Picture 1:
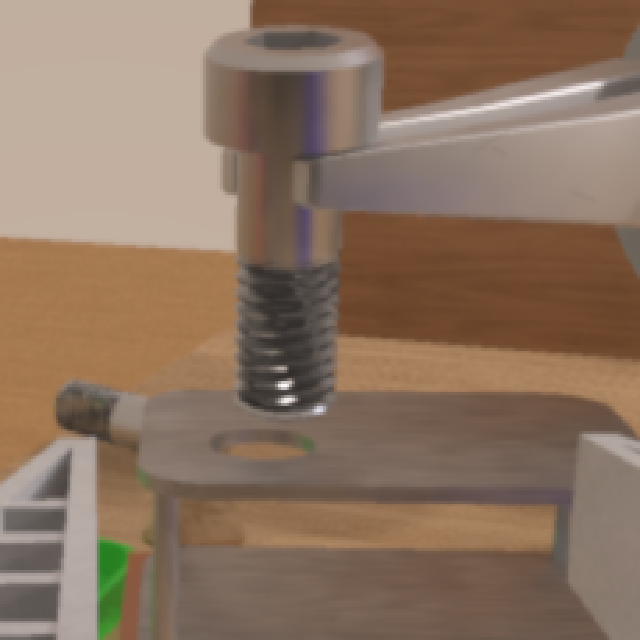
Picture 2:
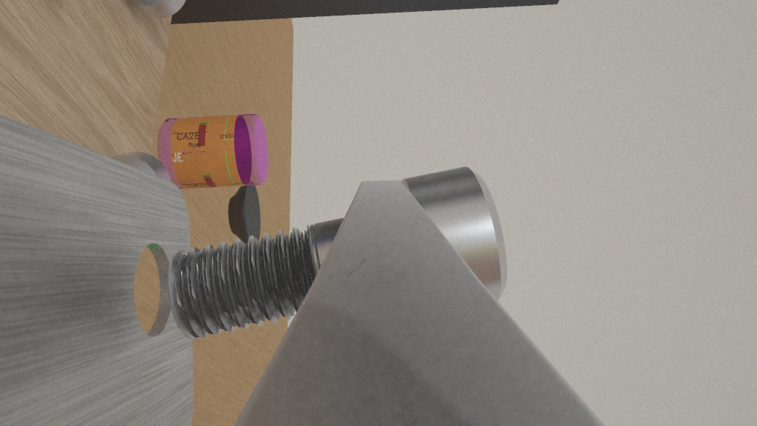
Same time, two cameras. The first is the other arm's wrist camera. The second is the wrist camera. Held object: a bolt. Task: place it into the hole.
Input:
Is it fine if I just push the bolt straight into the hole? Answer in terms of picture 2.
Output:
No. Tilt the bolt's back end 9° toward the bottom of the picture, pivoting on its leading end. Move the bolt 1.7 mm toward the top of the picture and 4.0 mm away from the viewer. Then push it straight in.
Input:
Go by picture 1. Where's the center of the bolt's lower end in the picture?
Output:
[284, 401]
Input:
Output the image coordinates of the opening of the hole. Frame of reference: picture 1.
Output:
[262, 443]
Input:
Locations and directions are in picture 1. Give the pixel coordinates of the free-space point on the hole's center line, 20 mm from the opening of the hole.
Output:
[265, 342]
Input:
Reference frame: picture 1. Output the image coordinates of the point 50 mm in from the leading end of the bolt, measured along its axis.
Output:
[290, 143]
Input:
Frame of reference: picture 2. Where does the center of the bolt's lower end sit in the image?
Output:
[183, 295]
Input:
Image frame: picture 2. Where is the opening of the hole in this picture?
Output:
[154, 289]
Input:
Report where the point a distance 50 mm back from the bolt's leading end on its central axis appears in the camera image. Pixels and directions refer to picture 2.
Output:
[408, 249]
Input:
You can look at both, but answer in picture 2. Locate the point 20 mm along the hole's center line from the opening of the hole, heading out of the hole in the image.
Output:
[243, 284]
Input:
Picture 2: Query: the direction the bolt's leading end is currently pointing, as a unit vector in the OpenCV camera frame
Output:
[-0.98, 0.20, -0.04]
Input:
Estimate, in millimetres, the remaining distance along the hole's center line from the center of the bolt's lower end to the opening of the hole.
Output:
8.0 mm
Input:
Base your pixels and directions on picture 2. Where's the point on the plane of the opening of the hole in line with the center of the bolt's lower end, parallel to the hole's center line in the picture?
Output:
[147, 297]
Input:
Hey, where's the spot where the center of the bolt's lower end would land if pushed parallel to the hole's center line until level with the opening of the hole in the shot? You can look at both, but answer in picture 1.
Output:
[283, 441]
